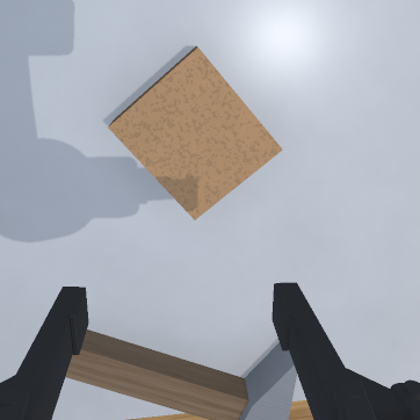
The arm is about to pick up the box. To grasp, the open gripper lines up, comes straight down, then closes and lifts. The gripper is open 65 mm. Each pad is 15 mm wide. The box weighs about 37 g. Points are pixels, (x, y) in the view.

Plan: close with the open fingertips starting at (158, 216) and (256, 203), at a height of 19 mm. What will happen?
It slips out as the fingers close.
